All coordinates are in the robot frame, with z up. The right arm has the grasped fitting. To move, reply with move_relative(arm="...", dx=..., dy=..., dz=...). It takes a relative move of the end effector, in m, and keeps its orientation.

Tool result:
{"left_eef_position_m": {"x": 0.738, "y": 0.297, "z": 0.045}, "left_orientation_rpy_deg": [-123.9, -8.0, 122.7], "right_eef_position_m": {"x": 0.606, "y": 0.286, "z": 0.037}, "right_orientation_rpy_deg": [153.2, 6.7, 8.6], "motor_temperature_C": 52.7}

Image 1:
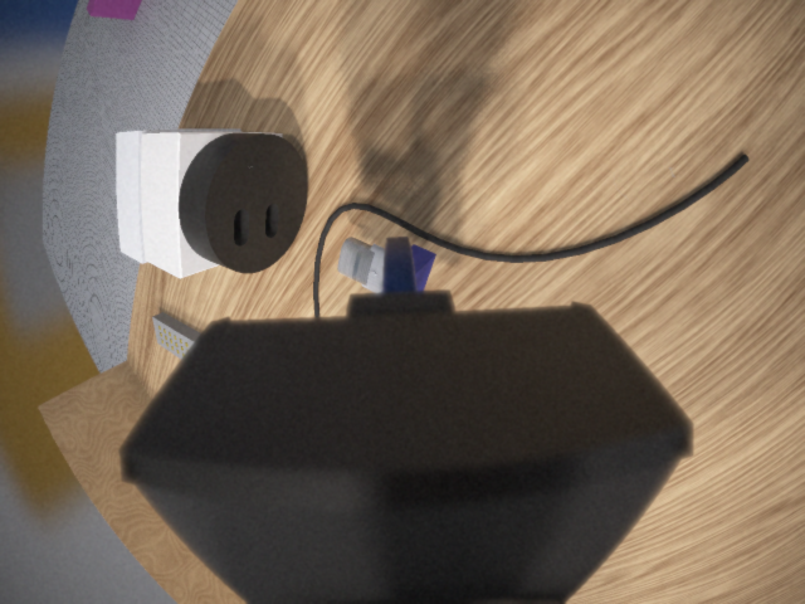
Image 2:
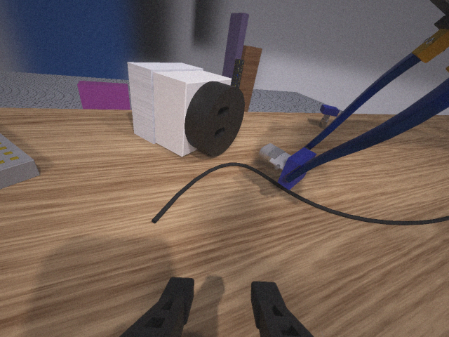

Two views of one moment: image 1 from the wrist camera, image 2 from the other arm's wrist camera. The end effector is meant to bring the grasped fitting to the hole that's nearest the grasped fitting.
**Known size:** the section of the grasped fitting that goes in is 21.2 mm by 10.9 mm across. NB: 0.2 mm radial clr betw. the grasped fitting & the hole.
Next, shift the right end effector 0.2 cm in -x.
move_relative(arm="right", dx=-0.002, dy=0.000, dz=0.000)
